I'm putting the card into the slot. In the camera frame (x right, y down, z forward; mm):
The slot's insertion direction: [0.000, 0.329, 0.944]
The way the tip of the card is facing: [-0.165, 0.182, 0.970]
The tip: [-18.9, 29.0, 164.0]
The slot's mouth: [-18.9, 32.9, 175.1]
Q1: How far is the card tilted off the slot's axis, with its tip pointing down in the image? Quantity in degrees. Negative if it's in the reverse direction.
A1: -9
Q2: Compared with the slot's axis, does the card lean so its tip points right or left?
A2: left
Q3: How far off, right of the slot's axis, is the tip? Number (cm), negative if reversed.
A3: 0.00
